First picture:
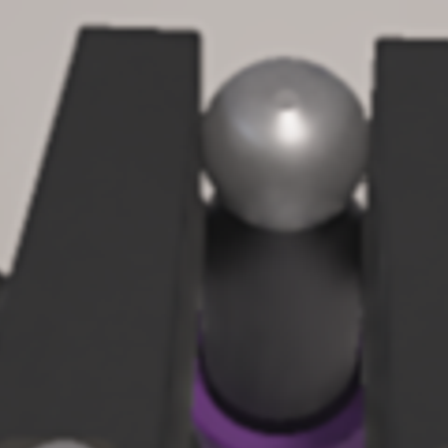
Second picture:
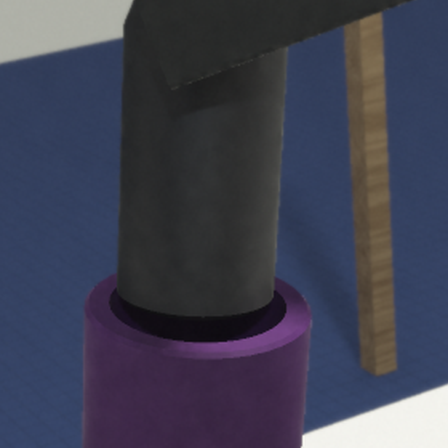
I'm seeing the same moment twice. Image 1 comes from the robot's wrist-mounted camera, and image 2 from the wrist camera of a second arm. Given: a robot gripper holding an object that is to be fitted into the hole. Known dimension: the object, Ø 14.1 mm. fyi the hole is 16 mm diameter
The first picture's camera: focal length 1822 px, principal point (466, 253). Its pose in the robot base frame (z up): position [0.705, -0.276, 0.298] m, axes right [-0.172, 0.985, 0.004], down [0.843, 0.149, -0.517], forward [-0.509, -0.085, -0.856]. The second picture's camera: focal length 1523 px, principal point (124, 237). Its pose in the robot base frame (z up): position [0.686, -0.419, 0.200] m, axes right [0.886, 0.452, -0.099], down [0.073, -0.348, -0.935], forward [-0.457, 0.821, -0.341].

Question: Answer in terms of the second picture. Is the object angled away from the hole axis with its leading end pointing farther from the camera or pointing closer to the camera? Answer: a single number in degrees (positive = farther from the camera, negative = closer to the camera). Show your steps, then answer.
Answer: If it were straight, the object would be seen about 66° from end-on
It's seen about 71° from end-on
Its tail end leans 71 - 66 = 5° farther from the camera, so its leading end points closer to the camera
Answer: -5
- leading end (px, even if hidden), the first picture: (280, 349)
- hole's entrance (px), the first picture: (283, 355)
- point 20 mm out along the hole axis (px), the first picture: (261, 270)
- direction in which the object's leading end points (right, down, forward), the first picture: [-0.10, 0.42, 0.90]
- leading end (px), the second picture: (194, 295)
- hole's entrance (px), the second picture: (197, 303)
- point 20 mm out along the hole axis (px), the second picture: (206, 89)
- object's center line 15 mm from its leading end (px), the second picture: (201, 131)
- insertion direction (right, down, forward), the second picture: [-0.02, 0.92, 0.38]
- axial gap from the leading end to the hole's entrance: 0.8 mm
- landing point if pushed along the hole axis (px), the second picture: (194, 303)
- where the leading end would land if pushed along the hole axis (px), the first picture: (281, 352)
